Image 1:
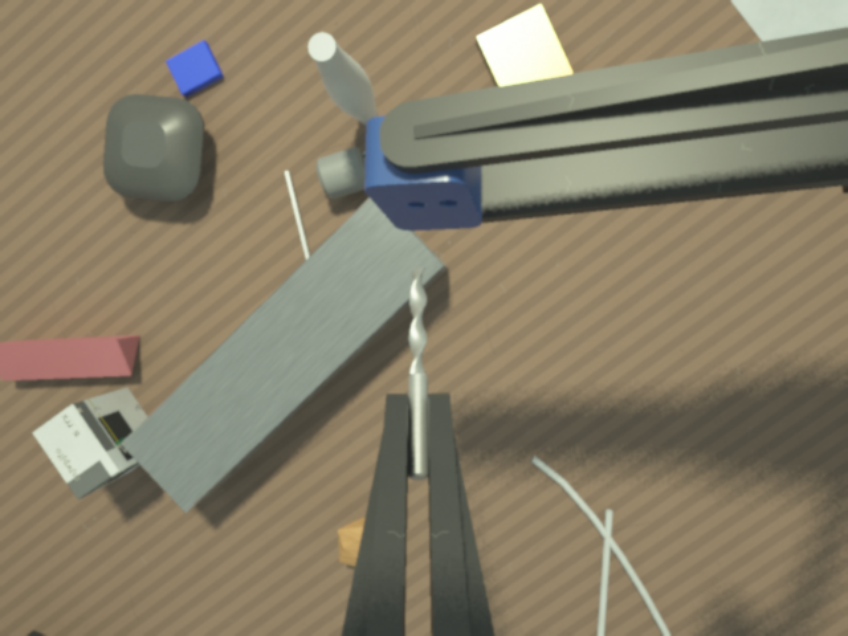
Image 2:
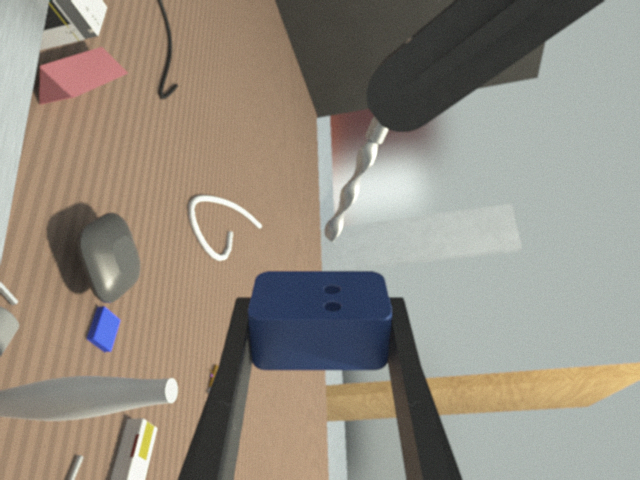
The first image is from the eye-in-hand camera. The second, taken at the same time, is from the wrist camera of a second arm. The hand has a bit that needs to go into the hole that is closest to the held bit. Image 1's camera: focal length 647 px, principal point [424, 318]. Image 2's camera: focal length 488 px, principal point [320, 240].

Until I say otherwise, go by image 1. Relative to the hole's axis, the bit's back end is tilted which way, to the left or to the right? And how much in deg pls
Right, 1°

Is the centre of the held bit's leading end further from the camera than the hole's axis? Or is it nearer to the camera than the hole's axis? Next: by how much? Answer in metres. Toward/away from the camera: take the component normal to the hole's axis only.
Further, 0.0009 m

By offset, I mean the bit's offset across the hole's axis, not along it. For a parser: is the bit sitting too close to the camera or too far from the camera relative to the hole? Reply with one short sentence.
It is too far from the camera.

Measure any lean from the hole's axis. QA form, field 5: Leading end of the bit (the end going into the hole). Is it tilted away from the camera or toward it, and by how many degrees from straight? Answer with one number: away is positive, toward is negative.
21°

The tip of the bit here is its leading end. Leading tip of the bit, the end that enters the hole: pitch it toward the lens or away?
Toward the lens
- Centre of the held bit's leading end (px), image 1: [418, 270]
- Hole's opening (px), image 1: [416, 205]
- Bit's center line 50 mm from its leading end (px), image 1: [418, 465]
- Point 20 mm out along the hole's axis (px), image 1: [414, 282]
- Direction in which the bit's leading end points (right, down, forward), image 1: [0.00, -0.87, 0.50]
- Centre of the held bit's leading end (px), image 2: [328, 237]
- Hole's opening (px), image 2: [332, 288]
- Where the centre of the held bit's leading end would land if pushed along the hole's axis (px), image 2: [328, 289]
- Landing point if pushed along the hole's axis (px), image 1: [419, 206]

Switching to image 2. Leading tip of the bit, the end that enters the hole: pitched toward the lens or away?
Away

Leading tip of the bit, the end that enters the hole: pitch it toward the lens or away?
Toward the lens
